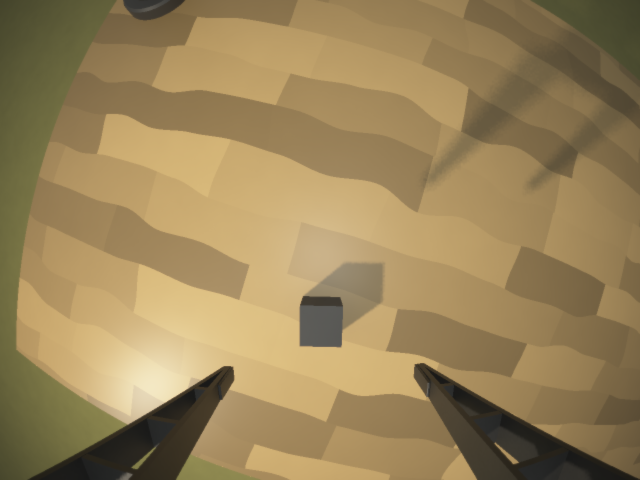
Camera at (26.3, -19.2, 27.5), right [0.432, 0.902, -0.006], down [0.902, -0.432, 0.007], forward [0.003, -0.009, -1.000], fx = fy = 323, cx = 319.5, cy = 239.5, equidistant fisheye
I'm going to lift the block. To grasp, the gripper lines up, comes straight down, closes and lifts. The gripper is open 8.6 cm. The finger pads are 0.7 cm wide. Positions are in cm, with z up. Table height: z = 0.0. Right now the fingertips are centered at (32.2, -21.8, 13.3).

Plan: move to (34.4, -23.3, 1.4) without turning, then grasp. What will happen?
The fingers miss it, and close on air.

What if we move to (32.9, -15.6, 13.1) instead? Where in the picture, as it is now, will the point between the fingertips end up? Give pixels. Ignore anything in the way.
(447, 328)

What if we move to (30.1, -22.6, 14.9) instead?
(286, 356)

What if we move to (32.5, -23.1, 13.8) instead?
(303, 394)

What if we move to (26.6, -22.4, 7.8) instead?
(276, 264)

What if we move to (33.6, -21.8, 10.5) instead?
(335, 375)

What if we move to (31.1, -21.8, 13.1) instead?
(313, 354)

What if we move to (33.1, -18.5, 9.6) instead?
(382, 338)

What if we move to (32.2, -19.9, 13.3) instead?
(362, 358)
